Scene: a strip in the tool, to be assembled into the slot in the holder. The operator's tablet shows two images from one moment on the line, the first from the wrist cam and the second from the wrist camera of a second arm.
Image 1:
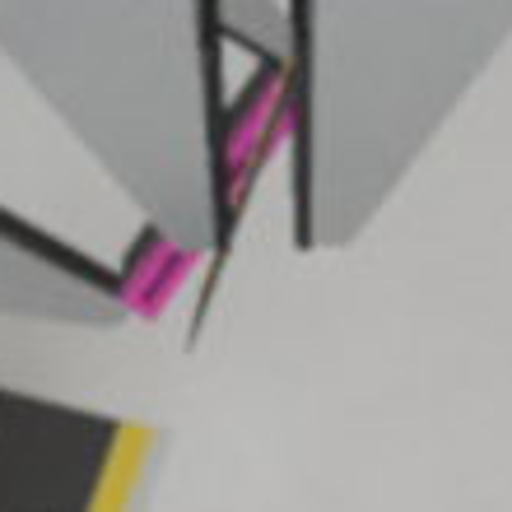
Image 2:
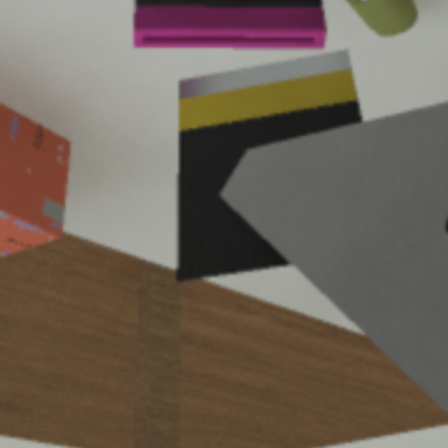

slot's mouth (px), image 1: [215, 201]
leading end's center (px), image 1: [246, 172]
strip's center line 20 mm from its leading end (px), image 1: [244, 192]
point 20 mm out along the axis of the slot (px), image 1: [227, 237]
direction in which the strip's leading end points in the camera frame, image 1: [0.01, -0.15, 0.99]
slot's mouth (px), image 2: [229, 40]
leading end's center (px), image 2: [262, 65]
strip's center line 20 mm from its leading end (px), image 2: [272, 172]
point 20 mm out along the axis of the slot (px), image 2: [233, 150]
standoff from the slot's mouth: 4.9 mm
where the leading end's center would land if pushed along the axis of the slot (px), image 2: [260, 41]
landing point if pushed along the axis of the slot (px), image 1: [242, 165]
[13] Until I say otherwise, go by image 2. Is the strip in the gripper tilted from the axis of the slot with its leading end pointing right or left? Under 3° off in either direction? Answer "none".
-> none
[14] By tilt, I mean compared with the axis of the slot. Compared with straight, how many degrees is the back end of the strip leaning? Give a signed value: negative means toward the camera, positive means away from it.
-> -6°
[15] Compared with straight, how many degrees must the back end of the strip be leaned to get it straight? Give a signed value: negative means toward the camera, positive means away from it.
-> +6°
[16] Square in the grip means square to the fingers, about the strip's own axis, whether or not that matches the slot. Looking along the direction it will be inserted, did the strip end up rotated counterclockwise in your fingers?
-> No
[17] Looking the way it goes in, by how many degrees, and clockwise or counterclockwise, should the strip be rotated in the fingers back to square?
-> It should be rotated 23° counterclockwise back to square.
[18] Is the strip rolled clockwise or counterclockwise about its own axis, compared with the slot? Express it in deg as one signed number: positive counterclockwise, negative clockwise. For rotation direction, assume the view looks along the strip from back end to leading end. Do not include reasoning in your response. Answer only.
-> 15
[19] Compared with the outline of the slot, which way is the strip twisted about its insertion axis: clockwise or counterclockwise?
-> It's twisted counterclockwise.
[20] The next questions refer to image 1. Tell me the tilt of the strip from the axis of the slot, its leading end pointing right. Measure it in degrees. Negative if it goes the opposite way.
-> 4
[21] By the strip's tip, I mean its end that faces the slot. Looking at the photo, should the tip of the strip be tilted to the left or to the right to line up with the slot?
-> To the left.
